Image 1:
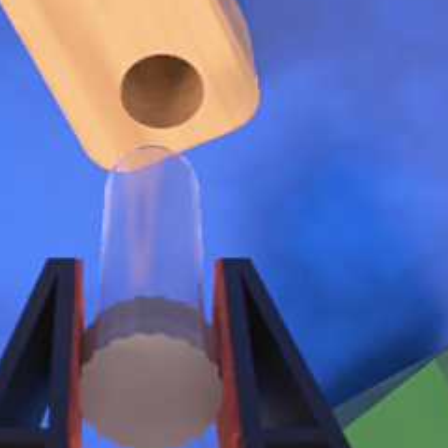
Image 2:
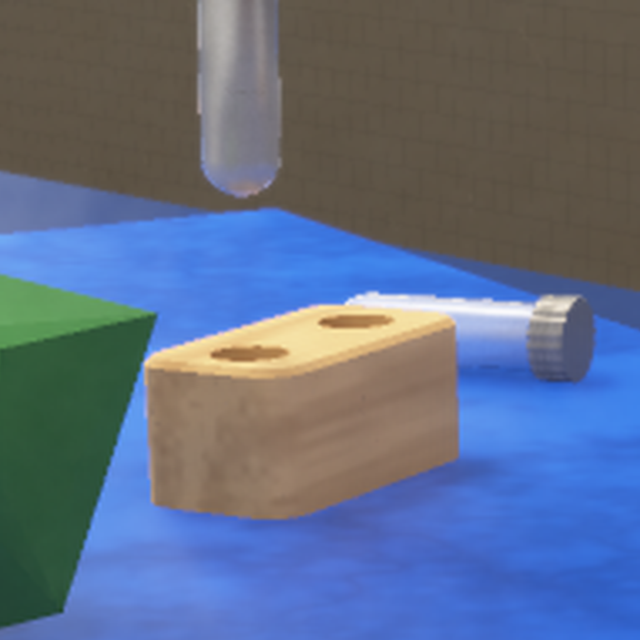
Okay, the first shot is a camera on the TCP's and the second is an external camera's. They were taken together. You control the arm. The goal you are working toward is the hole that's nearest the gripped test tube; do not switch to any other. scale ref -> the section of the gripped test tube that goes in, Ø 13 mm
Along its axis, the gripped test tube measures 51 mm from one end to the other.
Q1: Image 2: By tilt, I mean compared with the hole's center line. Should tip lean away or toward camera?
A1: away

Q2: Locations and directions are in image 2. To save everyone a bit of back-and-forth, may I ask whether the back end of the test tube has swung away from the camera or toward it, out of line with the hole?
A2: Away

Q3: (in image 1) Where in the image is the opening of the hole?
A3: [162, 92]

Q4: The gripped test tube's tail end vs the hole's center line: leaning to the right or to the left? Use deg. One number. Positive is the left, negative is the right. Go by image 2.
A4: -1

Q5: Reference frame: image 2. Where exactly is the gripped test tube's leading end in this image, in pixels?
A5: [241, 194]

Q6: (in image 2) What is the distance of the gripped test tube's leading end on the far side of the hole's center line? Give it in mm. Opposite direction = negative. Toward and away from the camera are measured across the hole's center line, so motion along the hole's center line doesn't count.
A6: 2.0

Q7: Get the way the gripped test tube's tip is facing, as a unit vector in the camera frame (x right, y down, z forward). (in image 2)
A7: [0.00, 0.96, 0.27]

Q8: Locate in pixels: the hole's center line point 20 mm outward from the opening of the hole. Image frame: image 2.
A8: [244, 233]

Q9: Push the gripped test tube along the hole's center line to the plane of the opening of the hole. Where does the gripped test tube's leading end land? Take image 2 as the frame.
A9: [248, 351]

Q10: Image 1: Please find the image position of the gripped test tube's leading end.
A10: [152, 169]

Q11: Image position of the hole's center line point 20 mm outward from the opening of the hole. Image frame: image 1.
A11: [164, 153]

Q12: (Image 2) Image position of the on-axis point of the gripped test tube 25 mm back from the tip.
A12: [238, 40]

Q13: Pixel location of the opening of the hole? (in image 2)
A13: [249, 353]

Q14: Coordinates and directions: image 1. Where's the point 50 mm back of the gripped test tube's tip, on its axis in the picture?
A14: [150, 387]

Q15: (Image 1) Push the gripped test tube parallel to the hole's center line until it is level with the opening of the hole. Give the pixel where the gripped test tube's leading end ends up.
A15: [150, 87]

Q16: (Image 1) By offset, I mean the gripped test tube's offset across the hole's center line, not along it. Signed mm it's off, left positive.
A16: 1.8 mm

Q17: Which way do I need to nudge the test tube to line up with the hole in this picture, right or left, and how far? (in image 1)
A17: Right, 1.8 mm
